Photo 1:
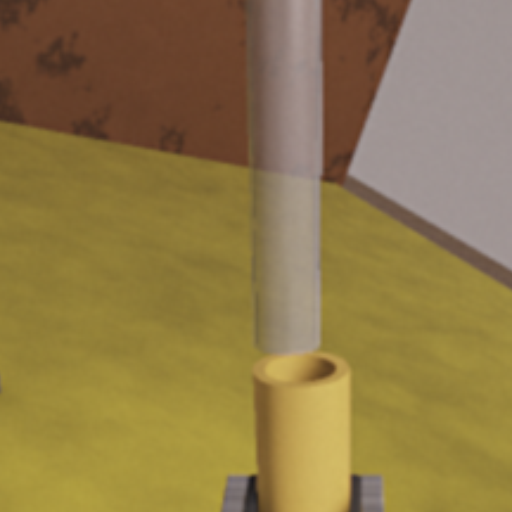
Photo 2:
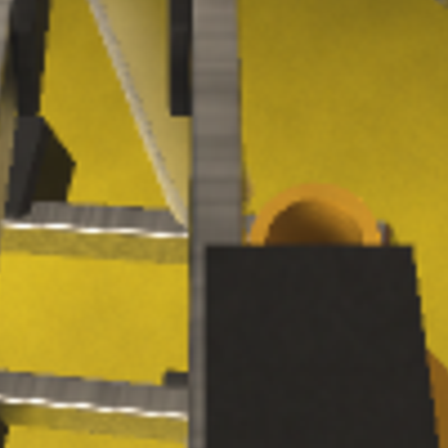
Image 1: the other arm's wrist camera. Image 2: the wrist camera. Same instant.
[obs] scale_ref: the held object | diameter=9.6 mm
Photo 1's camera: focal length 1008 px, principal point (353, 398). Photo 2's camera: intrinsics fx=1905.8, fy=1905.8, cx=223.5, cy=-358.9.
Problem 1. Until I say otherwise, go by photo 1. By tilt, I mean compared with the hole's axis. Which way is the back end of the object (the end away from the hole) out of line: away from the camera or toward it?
Away from the camera

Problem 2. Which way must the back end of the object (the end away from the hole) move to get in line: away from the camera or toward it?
Toward it

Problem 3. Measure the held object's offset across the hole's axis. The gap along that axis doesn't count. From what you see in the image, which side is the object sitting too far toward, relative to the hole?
The left

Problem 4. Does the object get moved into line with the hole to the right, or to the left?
right

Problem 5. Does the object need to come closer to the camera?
No.
